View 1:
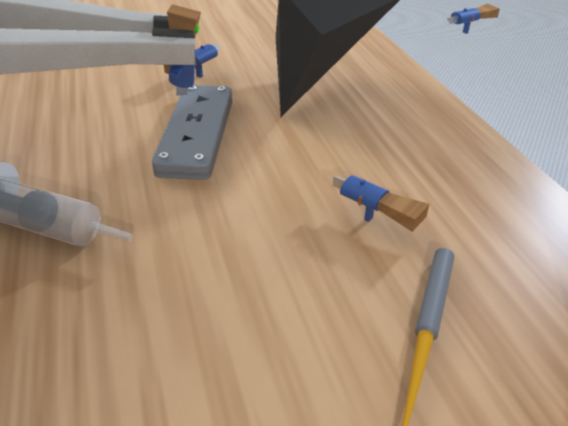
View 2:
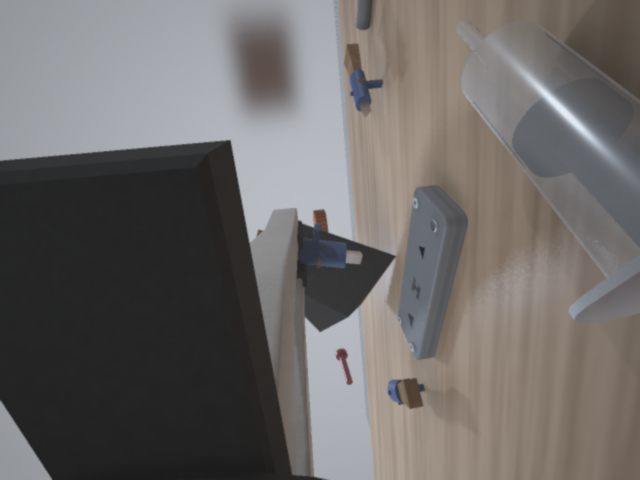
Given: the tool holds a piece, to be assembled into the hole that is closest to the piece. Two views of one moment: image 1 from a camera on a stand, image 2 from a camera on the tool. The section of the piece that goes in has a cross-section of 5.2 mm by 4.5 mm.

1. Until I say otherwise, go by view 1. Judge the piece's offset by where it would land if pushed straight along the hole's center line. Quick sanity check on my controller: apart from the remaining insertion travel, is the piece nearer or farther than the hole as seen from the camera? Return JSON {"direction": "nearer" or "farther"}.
{"direction": "nearer"}

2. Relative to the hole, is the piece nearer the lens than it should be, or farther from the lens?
Nearer

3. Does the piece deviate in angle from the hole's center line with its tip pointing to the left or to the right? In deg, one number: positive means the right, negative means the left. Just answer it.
-7

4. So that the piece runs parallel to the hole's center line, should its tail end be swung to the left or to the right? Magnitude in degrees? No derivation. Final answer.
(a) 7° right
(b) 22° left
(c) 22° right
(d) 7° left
d

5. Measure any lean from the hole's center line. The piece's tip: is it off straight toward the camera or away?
Away, by 12°.

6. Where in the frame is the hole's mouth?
(186, 138)

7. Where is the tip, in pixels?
(181, 93)

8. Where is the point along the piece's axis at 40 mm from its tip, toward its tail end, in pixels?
(183, 15)

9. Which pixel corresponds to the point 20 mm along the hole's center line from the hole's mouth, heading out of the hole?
(182, 102)

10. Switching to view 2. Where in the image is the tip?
(361, 257)

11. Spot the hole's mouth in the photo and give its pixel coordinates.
(422, 251)

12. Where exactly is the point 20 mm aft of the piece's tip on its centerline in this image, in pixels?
(310, 251)

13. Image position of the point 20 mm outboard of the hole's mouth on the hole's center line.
(373, 258)

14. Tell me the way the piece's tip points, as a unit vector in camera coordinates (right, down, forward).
[0.99, 0.11, 0.05]

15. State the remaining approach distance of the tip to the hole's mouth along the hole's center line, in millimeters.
25 mm

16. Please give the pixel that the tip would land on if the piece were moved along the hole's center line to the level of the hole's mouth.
(422, 248)

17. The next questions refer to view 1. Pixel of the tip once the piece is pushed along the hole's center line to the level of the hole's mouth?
(186, 139)
